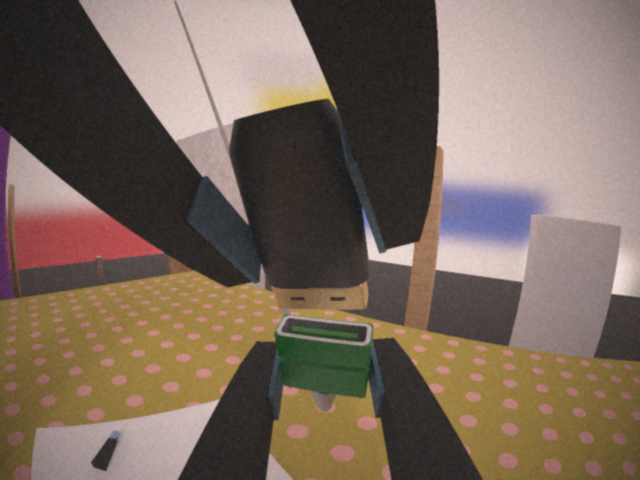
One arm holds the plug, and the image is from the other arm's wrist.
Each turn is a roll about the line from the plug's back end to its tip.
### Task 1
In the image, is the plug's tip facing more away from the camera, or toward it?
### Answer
Away
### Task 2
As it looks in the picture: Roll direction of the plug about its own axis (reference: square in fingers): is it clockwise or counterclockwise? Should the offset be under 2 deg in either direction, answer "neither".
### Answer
Clockwise
